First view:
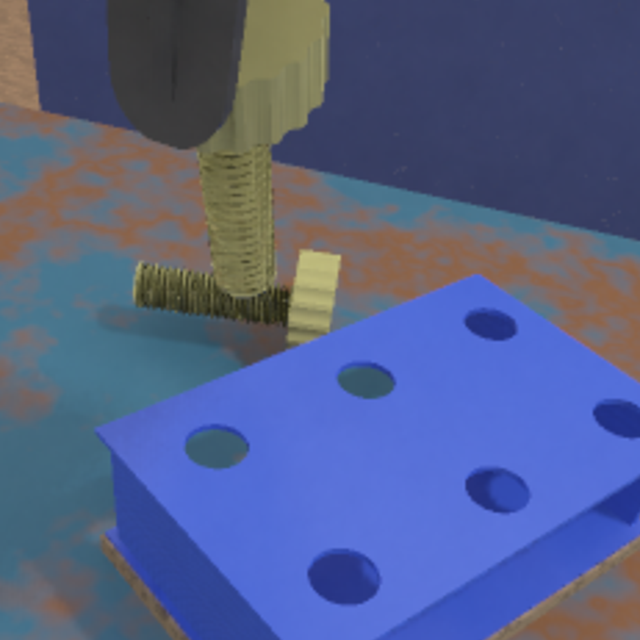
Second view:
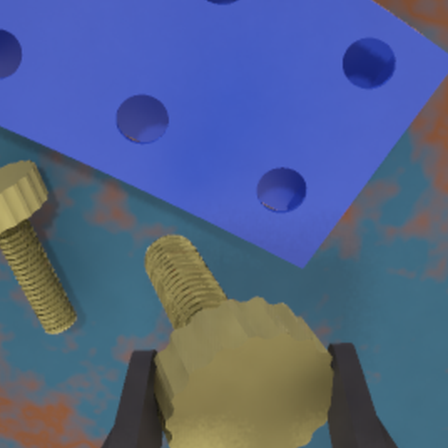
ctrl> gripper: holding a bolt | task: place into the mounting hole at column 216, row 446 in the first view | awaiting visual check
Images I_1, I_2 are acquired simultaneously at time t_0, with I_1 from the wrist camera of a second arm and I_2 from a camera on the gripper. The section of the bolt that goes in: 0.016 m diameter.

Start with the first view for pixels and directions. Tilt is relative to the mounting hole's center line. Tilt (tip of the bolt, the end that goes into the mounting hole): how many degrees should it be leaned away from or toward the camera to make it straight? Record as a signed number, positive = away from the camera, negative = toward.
-18°
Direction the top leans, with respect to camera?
Toward the camera.
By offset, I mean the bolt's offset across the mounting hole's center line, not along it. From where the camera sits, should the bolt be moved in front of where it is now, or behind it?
in front
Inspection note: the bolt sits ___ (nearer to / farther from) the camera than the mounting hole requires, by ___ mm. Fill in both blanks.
Farther from, 35.2 mm
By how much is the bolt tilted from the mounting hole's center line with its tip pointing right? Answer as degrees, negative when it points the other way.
+6
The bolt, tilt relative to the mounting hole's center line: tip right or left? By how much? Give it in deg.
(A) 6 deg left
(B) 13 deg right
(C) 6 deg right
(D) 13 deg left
C
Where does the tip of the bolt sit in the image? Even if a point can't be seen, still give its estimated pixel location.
[244, 274]
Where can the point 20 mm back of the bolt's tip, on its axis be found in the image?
[239, 215]
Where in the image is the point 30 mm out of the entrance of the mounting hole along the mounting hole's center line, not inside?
[220, 346]
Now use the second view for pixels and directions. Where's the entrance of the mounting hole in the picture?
[281, 190]
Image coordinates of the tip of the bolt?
[169, 257]
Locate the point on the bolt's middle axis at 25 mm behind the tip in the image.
[194, 301]
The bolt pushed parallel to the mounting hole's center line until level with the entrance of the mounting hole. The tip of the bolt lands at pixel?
[175, 217]
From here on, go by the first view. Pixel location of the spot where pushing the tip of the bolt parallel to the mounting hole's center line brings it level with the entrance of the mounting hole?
[239, 359]
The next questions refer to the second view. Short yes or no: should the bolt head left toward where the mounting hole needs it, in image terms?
No
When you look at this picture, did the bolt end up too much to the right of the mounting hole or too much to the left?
left
